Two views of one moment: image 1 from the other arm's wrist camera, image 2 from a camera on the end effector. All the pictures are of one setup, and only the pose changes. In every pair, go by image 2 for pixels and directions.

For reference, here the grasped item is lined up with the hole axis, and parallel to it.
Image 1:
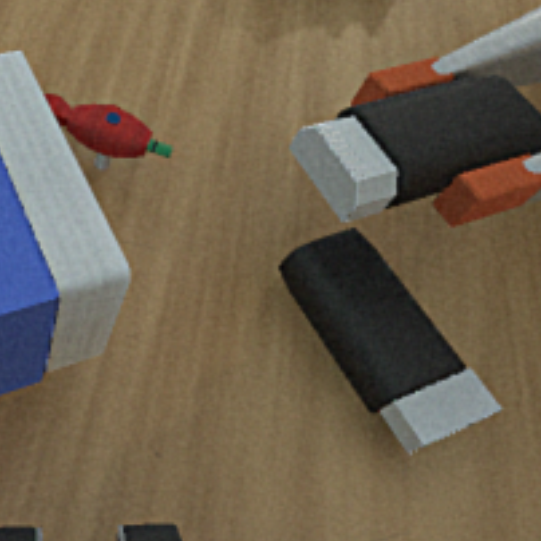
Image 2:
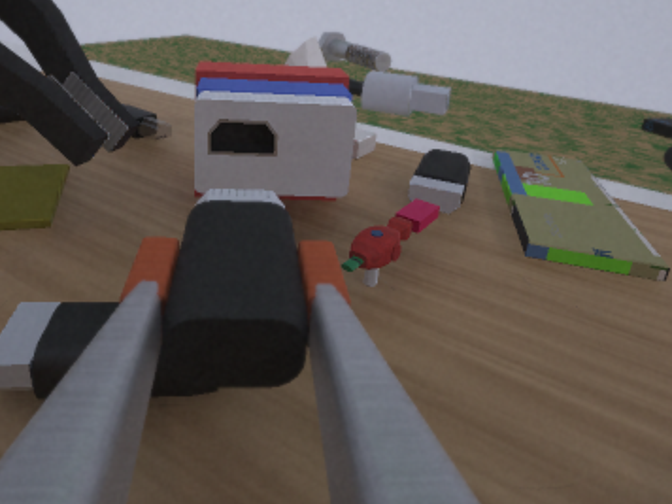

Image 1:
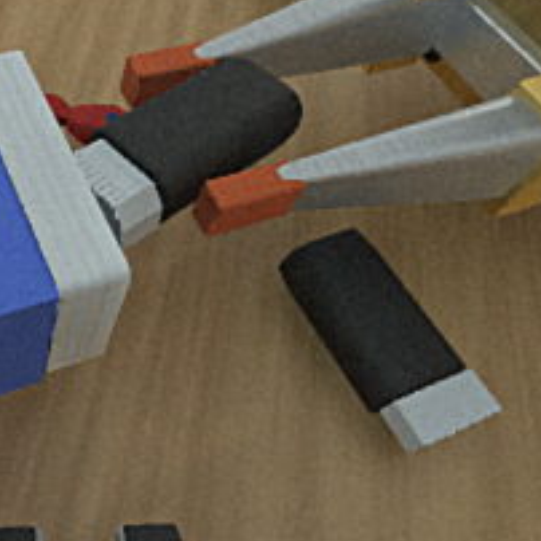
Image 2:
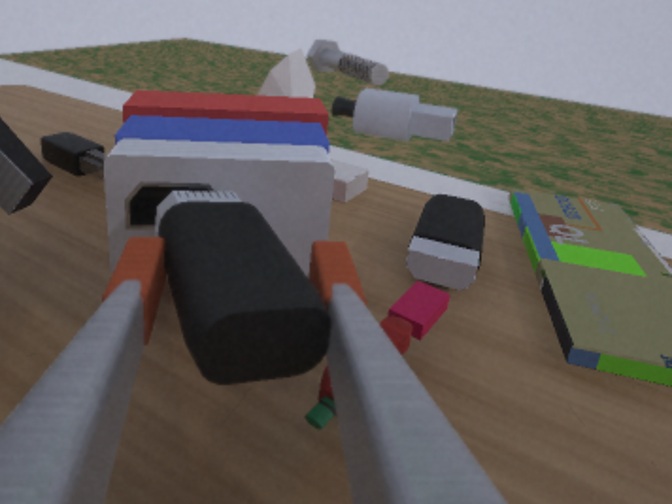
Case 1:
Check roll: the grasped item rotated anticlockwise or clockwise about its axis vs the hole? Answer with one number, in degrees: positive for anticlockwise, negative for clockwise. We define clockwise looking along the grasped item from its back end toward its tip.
-7

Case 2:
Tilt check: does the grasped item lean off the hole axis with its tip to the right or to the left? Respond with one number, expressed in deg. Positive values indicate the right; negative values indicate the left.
-16

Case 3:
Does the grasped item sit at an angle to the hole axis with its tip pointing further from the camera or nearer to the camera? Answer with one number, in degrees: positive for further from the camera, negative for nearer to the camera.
5

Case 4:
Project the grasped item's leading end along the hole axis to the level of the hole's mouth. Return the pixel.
[203, 204]

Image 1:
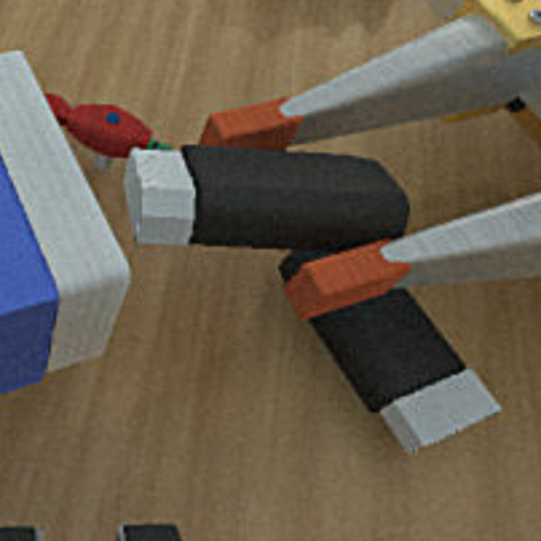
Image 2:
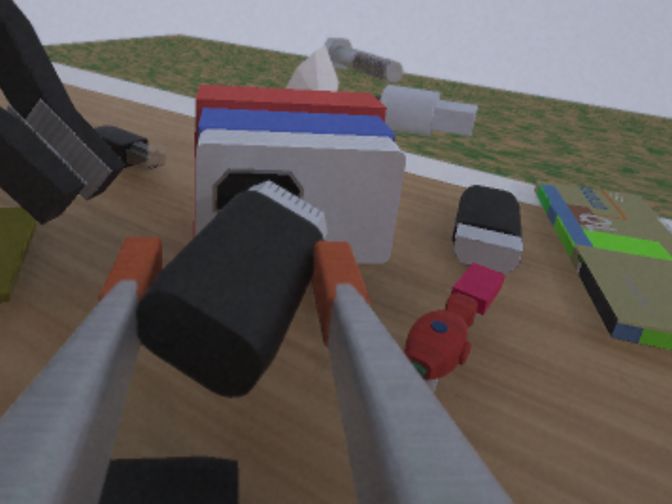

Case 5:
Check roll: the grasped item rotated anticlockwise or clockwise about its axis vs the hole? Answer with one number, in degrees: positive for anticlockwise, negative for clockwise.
-22

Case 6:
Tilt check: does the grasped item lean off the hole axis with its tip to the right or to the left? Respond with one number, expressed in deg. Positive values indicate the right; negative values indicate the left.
21

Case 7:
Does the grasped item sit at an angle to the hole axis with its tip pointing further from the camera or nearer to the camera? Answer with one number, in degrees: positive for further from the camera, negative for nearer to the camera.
4

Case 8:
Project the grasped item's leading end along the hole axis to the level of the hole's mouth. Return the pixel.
[283, 190]
